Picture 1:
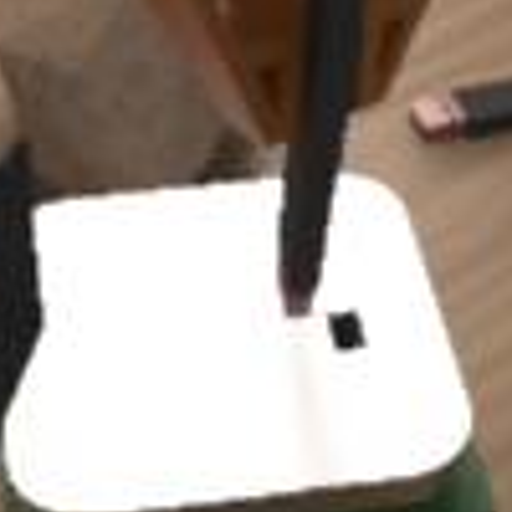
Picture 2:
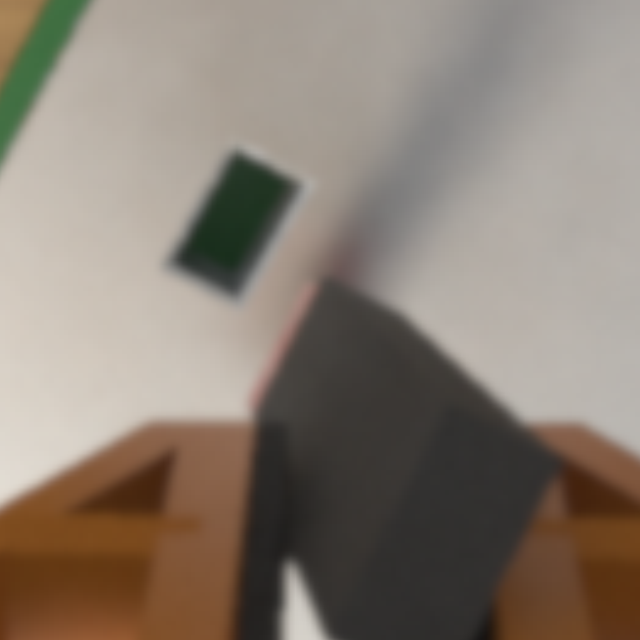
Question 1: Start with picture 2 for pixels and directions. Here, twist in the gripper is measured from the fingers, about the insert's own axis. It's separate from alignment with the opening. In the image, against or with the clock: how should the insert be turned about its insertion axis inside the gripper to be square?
against the clock
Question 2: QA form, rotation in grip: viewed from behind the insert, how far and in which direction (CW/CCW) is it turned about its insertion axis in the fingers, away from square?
26.9° CW
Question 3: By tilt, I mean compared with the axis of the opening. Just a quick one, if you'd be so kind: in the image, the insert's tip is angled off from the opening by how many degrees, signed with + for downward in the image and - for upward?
+9.8°
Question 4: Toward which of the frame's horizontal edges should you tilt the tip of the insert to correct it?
Toward the top edge
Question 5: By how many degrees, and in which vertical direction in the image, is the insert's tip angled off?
9.8° down
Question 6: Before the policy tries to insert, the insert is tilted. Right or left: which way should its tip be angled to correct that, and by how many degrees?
Right, 1.5 degrees
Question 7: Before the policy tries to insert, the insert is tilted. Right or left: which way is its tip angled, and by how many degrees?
Left, 1.5 degrees
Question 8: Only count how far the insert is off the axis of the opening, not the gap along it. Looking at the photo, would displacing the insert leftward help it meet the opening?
Yes
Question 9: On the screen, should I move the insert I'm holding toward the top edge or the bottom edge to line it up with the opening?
top
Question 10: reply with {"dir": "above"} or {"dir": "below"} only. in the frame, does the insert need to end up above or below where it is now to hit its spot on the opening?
{"dir": "above"}
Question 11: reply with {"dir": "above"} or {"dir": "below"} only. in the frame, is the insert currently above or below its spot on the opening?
{"dir": "below"}
